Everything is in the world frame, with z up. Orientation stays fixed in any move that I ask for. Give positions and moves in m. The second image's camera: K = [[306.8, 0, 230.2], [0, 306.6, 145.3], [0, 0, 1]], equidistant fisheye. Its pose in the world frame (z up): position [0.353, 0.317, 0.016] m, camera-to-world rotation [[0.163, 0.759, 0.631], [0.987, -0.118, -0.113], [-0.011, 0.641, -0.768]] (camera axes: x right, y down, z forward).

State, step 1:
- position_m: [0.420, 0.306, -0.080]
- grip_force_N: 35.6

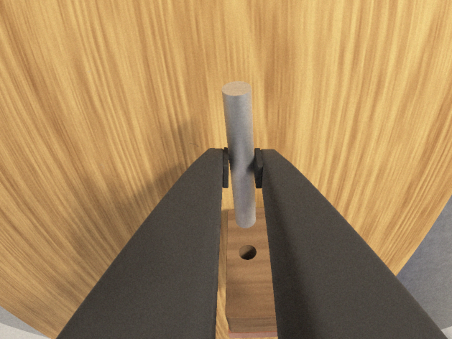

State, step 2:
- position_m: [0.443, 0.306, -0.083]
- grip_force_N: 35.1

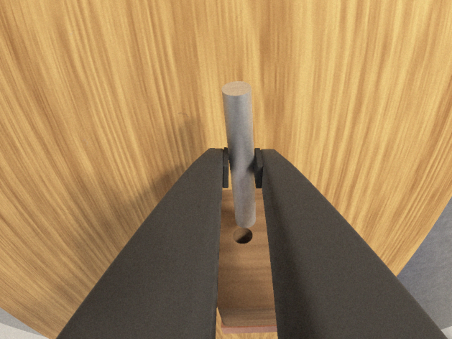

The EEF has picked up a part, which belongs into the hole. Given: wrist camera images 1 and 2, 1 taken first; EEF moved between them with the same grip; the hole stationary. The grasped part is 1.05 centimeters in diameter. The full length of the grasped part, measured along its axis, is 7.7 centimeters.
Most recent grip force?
35.1 N
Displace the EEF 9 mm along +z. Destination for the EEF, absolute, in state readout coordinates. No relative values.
[0.443, 0.306, -0.074]
